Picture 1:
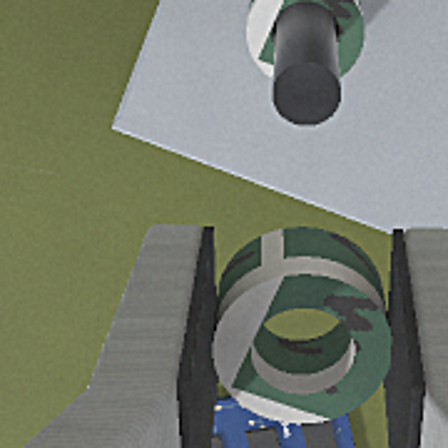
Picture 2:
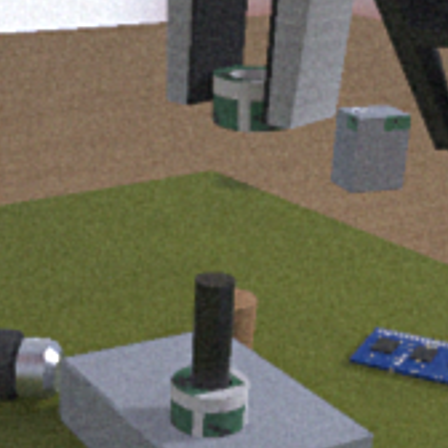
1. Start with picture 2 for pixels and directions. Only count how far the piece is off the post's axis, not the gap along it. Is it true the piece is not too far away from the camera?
No

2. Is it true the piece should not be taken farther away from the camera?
Yes

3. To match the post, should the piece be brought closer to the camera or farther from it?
Closer

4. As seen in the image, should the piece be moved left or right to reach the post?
Left

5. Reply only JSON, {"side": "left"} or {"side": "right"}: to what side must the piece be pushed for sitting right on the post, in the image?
{"side": "left"}
